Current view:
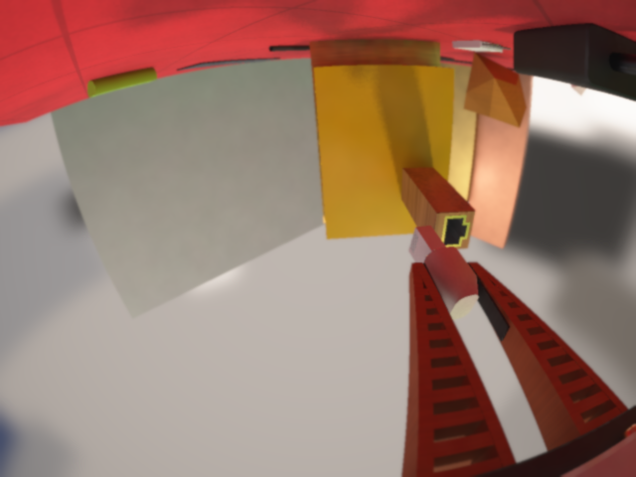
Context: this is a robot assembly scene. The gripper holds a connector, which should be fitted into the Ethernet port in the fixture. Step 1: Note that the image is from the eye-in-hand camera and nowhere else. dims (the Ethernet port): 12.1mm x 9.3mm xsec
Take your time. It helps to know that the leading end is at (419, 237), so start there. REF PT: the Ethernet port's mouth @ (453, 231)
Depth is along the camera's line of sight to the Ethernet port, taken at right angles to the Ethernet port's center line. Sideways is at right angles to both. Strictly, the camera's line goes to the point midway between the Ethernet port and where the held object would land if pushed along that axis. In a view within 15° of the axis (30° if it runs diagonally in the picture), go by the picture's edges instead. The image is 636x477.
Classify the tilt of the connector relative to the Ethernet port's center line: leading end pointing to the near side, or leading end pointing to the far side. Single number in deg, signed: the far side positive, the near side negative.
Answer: -13.7
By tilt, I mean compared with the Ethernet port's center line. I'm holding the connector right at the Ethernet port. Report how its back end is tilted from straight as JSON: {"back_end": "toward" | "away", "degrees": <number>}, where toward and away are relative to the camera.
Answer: {"back_end": "away", "degrees": 13.7}
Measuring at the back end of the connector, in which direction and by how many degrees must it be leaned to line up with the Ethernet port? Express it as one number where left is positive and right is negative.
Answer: +3.2°
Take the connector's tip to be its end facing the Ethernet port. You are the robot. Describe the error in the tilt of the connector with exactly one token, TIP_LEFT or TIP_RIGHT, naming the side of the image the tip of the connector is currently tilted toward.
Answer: TIP_LEFT
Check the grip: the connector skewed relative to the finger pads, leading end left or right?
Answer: Left
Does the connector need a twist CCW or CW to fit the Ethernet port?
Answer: It needs a 5.1° twist CCW.
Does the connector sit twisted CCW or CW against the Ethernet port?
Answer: It sits twisted 5.1° CW.
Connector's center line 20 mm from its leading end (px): (443, 275)
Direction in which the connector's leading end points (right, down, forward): [-0.19, -0.62, 0.76]
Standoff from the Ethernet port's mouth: 1.6 mm
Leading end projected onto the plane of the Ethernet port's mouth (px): (418, 235)
